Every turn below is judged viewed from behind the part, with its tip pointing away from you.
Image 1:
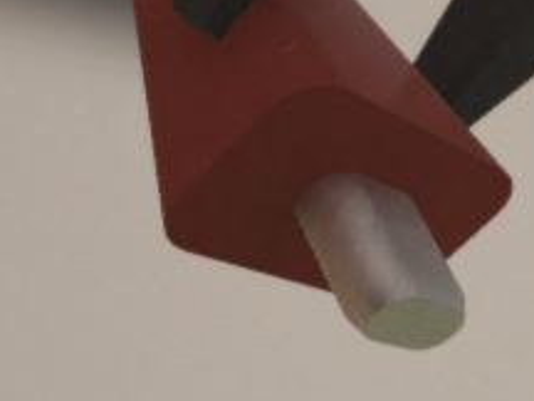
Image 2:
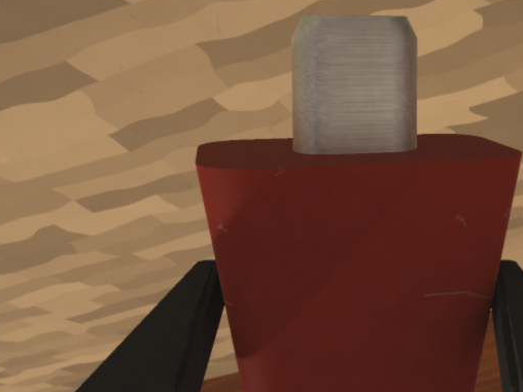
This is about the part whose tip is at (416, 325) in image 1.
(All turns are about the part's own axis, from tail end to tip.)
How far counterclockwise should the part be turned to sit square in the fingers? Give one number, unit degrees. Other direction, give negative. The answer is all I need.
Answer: 14

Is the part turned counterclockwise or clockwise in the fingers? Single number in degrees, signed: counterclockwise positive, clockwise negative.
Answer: -14
